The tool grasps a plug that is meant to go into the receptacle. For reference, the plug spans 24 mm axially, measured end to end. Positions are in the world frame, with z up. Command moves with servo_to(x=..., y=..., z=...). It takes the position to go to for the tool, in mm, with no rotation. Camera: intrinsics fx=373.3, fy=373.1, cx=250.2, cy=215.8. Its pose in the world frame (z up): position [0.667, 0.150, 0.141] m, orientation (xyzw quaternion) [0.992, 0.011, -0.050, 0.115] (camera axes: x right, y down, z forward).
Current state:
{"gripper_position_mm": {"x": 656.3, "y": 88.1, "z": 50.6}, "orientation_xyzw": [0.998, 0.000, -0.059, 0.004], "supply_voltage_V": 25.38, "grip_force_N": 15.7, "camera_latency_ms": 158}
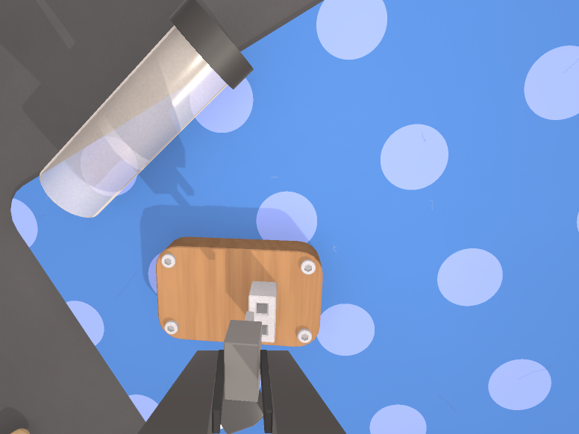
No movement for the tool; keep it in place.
servo_to(x=656.3, y=88.1, z=50.6)

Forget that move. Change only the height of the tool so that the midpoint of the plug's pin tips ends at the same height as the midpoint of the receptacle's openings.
servo_to(x=656.3, y=88.1, z=43.1)
